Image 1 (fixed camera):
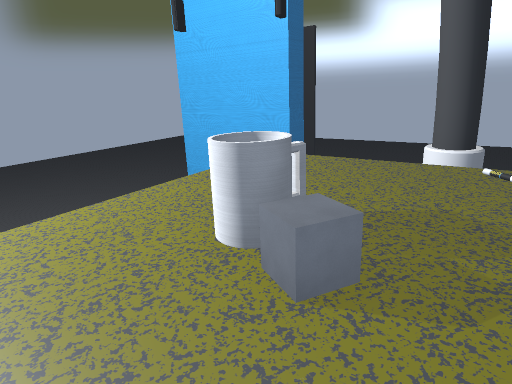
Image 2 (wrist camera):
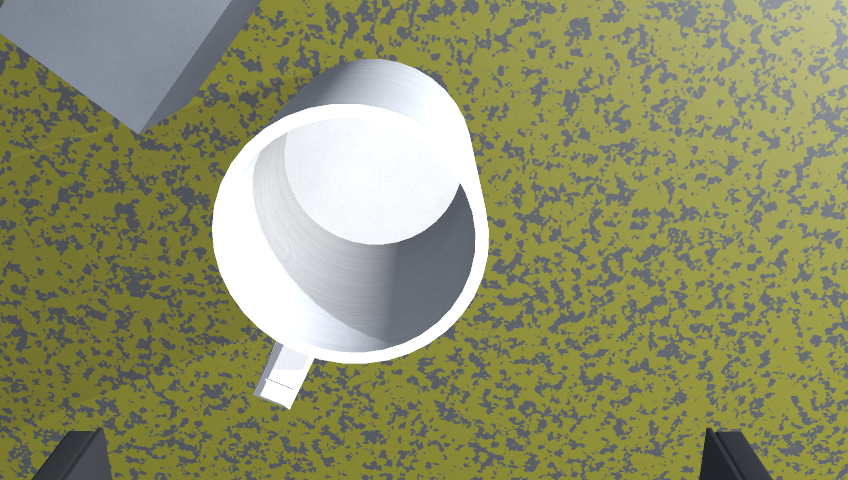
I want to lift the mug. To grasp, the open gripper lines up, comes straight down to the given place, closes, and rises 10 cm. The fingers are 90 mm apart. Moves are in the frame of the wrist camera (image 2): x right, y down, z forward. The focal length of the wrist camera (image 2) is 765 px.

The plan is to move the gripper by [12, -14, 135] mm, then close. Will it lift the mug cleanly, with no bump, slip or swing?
No

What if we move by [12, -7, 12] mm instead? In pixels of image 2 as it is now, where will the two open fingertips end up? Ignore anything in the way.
[208, 396] and [745, 396]

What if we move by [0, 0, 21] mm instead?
[157, 424] and [658, 424]

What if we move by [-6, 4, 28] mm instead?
[138, 434] and [613, 434]

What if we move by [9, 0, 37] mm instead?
[228, 405] and [677, 405]
